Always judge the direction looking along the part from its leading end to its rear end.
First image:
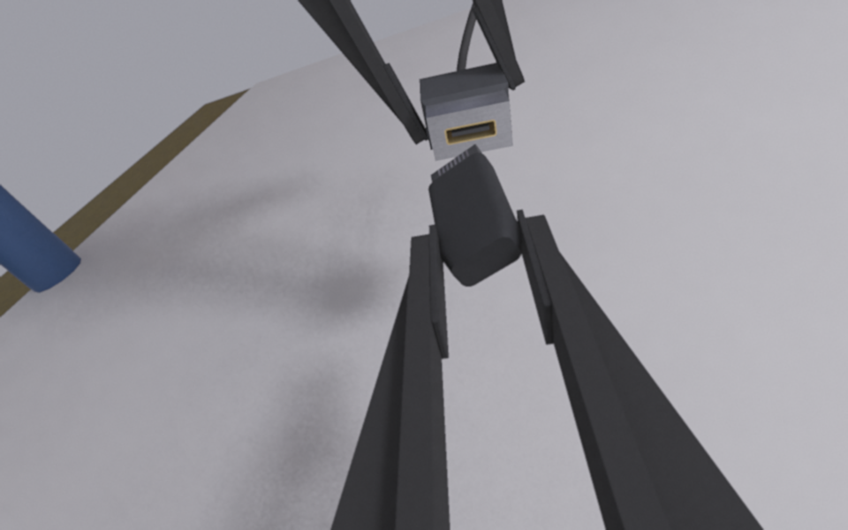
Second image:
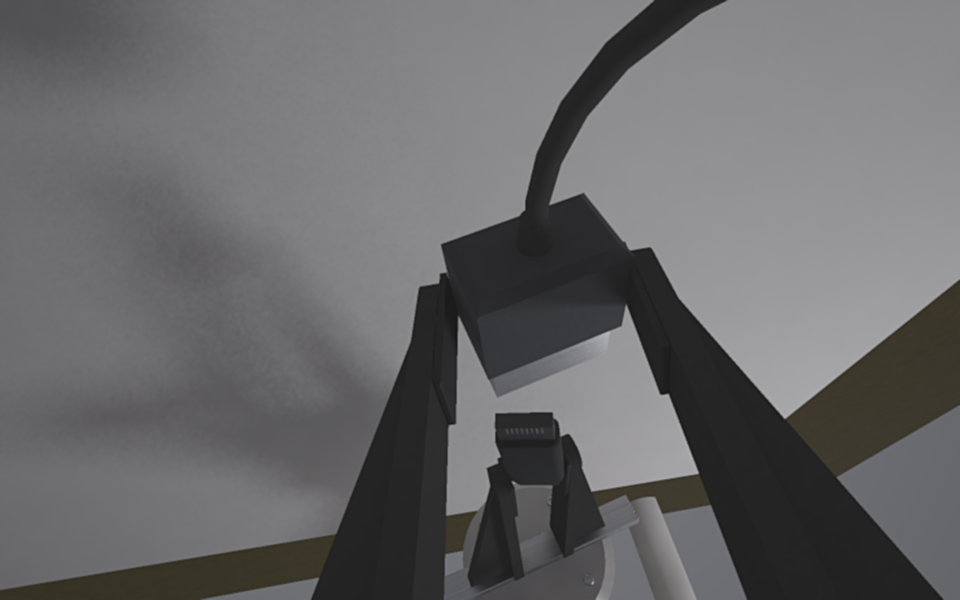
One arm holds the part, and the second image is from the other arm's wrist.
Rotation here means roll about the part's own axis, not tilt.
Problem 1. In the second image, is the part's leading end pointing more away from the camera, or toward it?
toward
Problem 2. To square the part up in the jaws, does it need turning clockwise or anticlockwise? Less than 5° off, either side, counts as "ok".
anticlockwise
